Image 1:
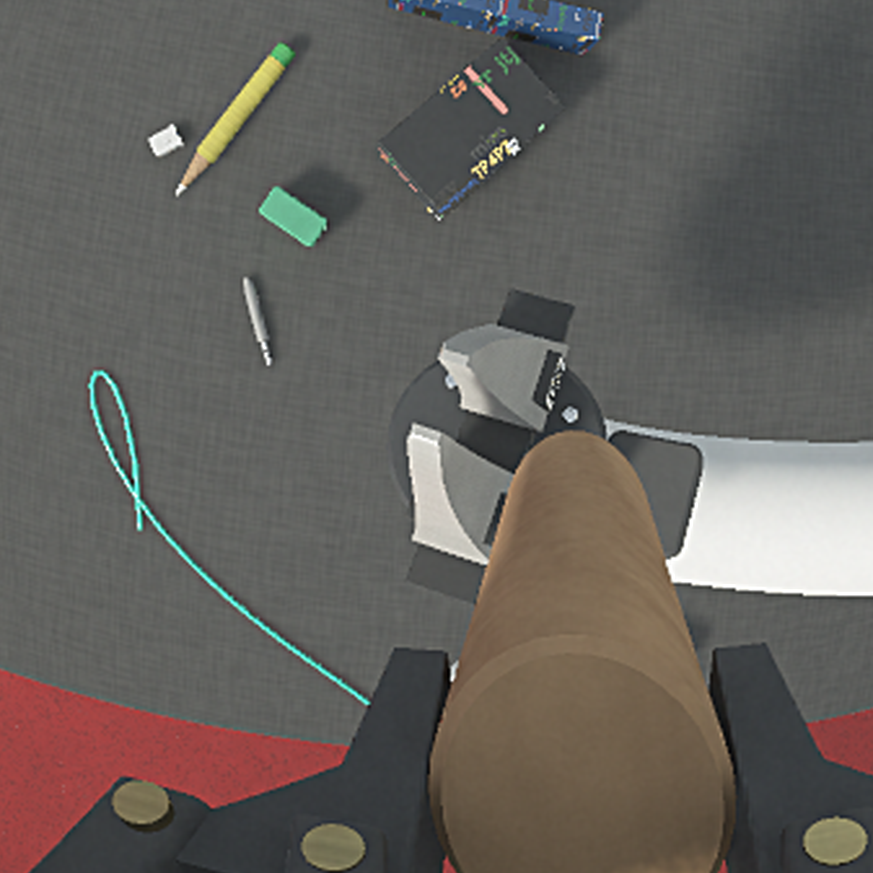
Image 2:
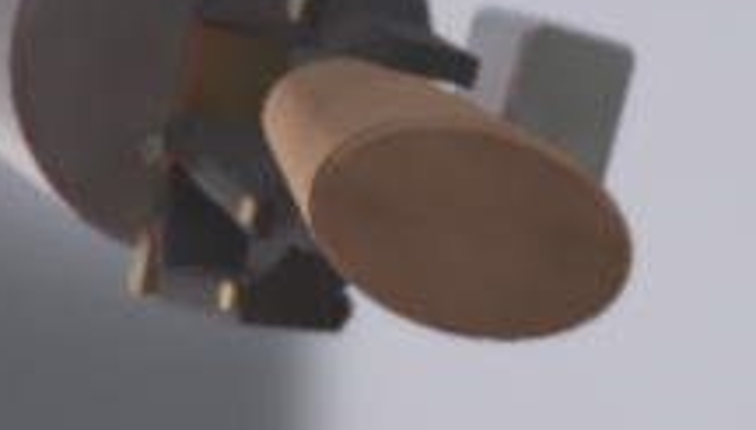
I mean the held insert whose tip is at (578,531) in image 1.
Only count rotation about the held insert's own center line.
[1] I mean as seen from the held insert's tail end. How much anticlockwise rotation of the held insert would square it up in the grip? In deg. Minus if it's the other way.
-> -3

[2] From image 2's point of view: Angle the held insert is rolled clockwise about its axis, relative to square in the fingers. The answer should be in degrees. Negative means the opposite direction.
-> 3
